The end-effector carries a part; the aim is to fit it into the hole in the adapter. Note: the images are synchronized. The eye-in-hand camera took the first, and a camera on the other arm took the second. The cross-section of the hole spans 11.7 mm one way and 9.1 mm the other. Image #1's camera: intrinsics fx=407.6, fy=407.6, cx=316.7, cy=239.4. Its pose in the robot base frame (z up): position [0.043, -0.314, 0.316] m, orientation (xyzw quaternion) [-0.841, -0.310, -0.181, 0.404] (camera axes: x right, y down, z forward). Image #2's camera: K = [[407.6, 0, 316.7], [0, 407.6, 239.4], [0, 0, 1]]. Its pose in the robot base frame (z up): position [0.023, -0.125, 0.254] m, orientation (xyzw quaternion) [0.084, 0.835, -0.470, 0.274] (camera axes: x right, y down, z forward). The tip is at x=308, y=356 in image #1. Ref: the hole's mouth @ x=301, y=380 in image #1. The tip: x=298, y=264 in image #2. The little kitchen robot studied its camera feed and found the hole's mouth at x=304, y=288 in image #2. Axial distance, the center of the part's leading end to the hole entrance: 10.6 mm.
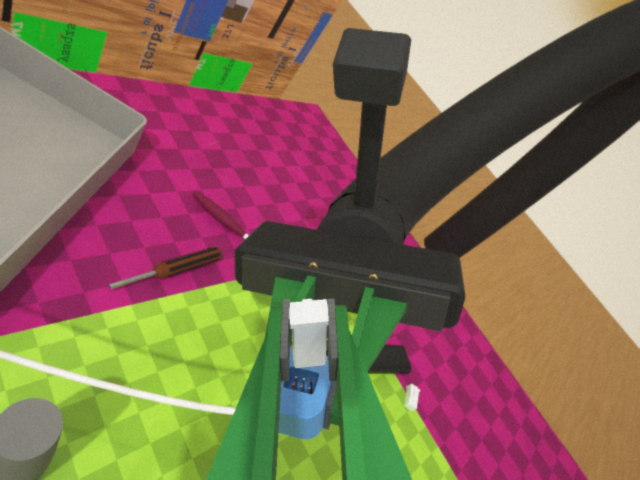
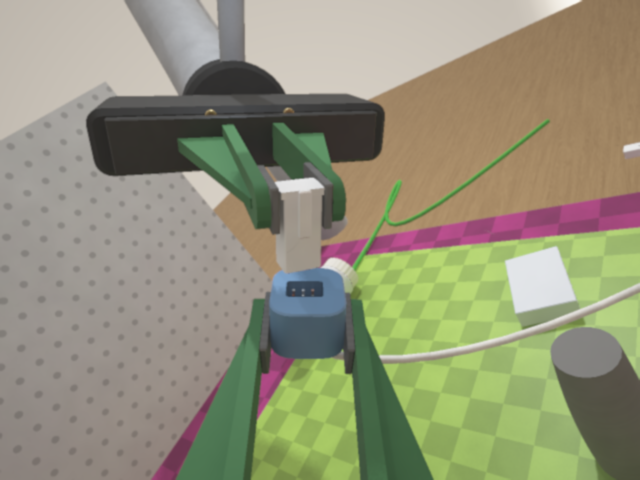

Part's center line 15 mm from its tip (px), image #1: x=308, y=330
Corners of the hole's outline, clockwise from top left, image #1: x=290, y=365, x=319, y=373, x=313, y=395, x=282, y=387
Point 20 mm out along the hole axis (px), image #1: x=300, y=347
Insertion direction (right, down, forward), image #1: [-0.01, 0.77, 0.64]
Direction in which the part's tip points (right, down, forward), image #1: [-0.01, 0.77, 0.64]
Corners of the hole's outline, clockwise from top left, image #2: x=286, y=280, x=322, y=281, x=323, y=297, x=285, y=296
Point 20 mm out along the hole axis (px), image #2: x=305, y=230
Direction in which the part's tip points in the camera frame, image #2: [-0.02, 0.90, 0.44]
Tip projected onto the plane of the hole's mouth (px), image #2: x=298, y=294
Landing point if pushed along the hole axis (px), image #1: x=308, y=373
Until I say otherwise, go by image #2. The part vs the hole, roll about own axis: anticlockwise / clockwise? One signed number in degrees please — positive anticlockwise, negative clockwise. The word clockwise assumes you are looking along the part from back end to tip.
23
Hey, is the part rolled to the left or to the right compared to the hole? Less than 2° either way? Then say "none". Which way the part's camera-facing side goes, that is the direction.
Right
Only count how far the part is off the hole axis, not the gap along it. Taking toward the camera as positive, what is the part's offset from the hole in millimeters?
3.3 mm
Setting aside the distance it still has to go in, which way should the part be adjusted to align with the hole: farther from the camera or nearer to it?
Farther
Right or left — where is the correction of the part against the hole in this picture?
Right
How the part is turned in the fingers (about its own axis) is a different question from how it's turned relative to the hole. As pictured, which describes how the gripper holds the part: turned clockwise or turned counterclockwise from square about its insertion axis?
It's held turned counterclockwise from square.
